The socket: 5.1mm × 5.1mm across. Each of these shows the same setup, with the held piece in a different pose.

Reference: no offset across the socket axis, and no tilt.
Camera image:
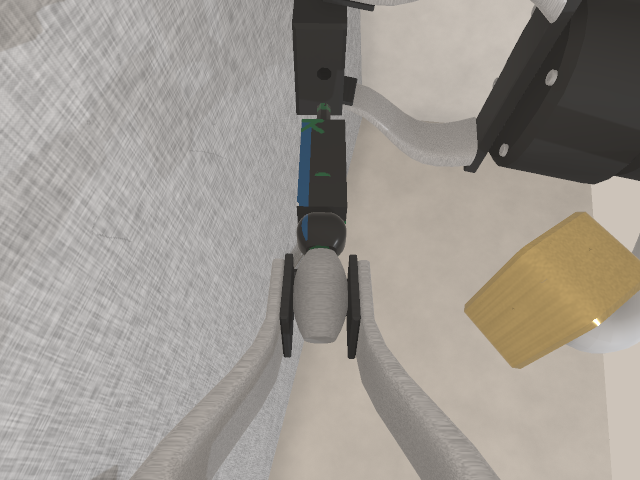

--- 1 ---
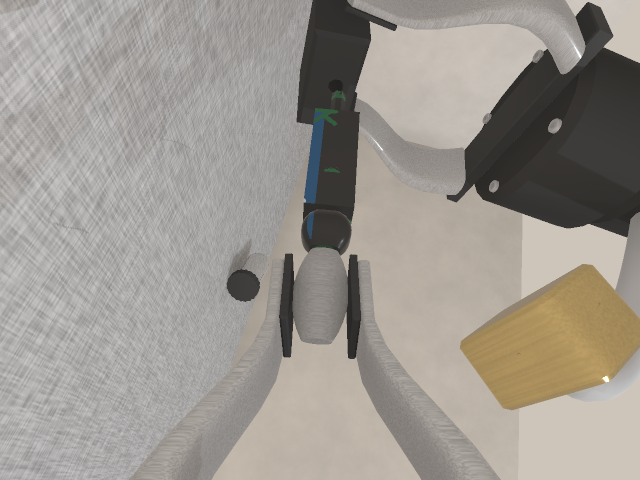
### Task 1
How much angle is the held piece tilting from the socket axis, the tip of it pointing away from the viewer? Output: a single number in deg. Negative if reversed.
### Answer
-4
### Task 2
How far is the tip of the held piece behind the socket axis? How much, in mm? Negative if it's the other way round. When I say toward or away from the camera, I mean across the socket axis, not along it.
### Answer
-3
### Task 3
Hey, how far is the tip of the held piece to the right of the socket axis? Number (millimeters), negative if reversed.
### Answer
1
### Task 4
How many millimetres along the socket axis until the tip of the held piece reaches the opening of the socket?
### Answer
10 mm

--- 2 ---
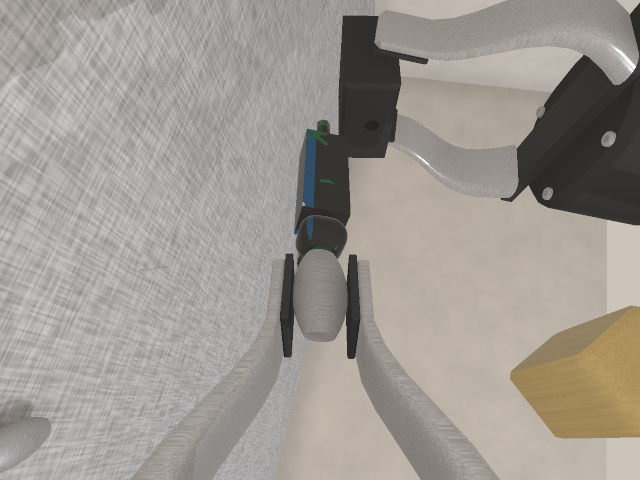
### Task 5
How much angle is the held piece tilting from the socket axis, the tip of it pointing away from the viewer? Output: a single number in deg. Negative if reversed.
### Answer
13
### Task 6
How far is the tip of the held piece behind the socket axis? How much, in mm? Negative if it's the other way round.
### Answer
-2
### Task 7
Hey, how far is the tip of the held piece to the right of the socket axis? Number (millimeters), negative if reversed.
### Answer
-17
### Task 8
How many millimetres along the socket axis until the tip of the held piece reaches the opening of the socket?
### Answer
1 mm

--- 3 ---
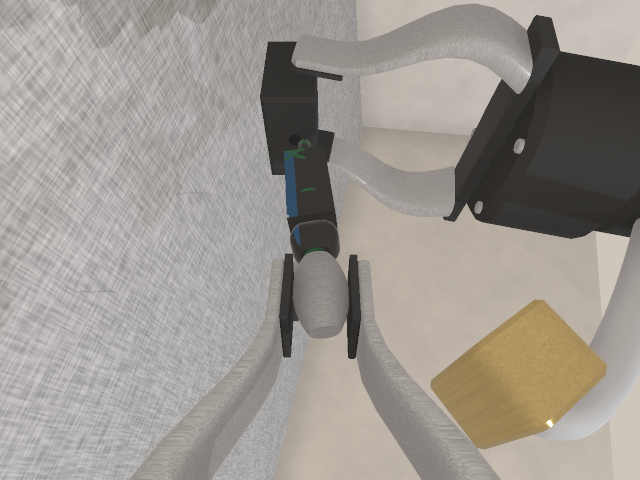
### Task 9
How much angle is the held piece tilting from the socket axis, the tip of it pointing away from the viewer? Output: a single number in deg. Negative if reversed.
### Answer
13
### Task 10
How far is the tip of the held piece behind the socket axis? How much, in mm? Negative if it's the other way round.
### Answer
0
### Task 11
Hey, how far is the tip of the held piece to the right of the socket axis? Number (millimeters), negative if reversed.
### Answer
3
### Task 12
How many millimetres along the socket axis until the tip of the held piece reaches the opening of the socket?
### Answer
2 mm

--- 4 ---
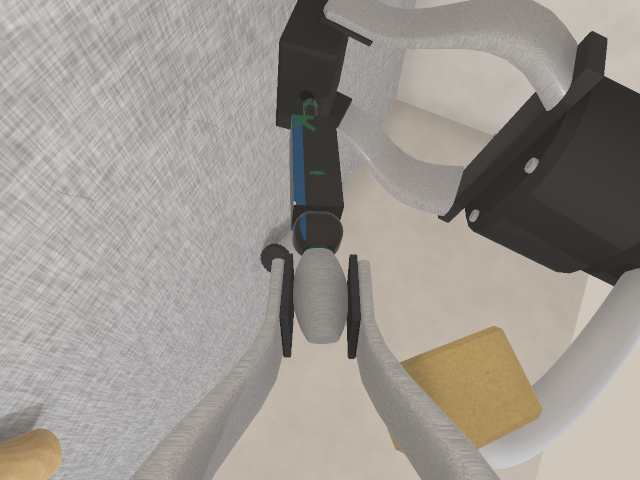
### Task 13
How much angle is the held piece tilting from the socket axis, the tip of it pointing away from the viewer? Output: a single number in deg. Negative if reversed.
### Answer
8
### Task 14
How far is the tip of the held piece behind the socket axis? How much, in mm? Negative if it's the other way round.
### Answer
-3
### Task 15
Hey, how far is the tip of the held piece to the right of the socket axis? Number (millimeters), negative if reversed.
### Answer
2
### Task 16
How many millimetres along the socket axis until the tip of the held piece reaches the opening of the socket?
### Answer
5 mm

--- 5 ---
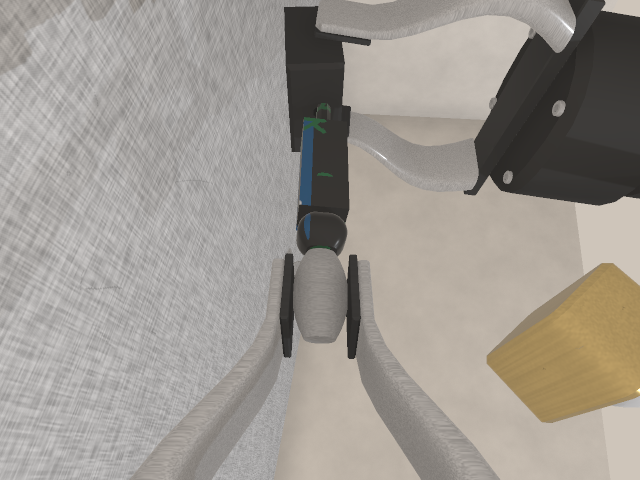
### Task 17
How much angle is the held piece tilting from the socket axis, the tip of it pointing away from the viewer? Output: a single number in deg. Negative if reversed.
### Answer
1
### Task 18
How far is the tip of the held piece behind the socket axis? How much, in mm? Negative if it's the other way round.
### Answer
-2
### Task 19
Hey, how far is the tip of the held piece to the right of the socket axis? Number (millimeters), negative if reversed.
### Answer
1
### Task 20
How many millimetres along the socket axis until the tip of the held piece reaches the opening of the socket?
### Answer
0 mm

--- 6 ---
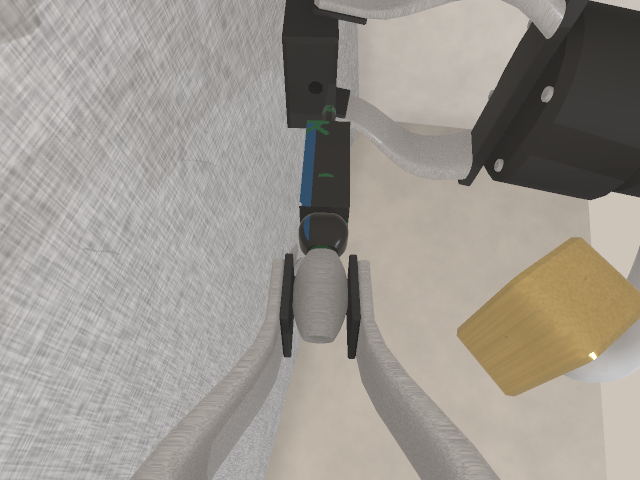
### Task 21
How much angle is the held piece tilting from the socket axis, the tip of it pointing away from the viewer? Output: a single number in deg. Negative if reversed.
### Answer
1
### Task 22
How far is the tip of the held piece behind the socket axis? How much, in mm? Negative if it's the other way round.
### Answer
0
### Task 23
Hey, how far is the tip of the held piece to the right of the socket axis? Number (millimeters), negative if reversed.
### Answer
5
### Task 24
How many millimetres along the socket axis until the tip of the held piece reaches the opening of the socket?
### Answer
12 mm

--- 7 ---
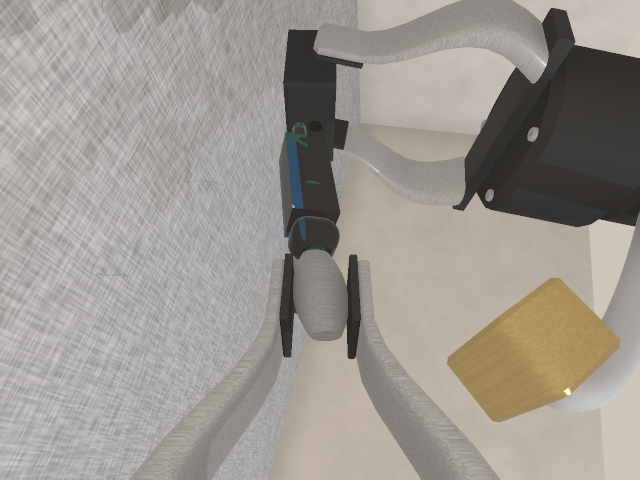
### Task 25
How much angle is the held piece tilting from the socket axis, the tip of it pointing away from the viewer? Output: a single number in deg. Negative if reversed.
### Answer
7
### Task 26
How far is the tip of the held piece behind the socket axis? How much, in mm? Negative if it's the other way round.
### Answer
-7
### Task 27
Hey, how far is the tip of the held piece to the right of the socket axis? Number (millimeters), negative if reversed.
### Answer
-6
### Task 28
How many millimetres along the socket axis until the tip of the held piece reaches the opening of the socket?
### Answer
9 mm
